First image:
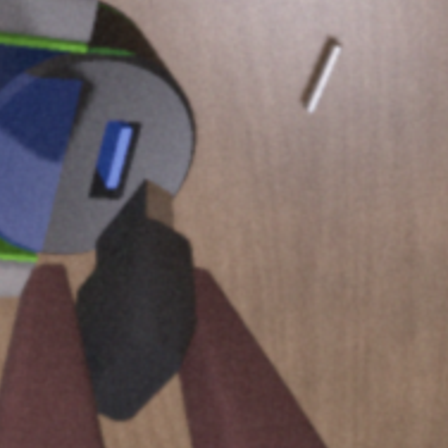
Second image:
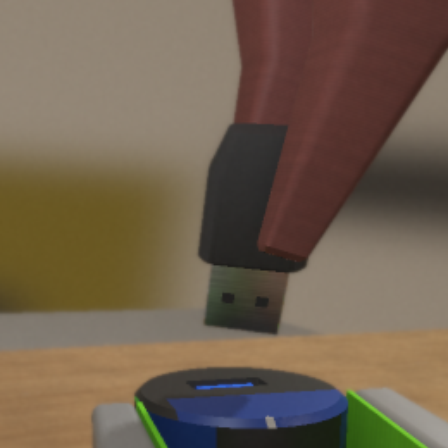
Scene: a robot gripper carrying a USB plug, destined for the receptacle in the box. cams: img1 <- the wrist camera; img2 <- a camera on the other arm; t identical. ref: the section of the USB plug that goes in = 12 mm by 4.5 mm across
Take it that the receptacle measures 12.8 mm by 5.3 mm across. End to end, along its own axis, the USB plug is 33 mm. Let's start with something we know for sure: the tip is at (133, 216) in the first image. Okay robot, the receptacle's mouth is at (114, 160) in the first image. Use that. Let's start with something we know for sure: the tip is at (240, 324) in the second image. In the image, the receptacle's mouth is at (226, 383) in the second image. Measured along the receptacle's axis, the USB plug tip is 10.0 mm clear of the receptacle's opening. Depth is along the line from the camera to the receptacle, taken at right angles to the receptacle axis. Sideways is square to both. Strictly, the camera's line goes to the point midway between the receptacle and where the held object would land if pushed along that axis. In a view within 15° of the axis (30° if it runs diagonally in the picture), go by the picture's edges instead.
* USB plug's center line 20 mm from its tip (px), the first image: (133, 311)
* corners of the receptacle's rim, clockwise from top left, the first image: (107, 119), (143, 122), (121, 200), (87, 198)
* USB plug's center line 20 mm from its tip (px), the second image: (258, 211)
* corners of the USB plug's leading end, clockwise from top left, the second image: (204, 314), (278, 323), (278, 335), (202, 326)
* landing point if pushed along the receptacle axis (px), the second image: (239, 381)
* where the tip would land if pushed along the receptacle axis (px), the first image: (112, 175)

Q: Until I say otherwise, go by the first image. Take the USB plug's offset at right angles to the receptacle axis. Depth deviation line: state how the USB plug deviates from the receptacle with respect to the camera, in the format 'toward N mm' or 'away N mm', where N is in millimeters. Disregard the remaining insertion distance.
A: away 2.1 mm

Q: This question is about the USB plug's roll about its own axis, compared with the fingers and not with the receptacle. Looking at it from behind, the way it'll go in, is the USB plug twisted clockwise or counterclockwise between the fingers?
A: clockwise

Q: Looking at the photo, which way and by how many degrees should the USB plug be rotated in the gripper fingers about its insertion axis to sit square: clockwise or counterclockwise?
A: counterclockwise, 20°

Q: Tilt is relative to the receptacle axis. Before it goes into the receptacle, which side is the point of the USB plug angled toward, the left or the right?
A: It's angled toward the right.

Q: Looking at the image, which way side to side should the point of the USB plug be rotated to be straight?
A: Left

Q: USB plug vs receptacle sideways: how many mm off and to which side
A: 1.3 mm, left

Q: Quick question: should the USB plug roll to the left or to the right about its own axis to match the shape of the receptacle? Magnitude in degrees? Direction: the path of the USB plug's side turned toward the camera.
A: 20° left

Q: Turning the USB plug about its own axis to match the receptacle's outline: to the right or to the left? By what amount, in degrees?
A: 20° left

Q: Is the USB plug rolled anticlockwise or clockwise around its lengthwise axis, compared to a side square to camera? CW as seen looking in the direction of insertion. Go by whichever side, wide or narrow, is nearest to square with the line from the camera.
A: clockwise

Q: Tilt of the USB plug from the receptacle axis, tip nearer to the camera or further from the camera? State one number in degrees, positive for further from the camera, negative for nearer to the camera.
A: 9

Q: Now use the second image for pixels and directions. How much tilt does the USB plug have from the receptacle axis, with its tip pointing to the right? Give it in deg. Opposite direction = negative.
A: -7

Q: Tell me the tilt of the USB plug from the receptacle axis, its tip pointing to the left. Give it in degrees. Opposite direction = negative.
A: 7
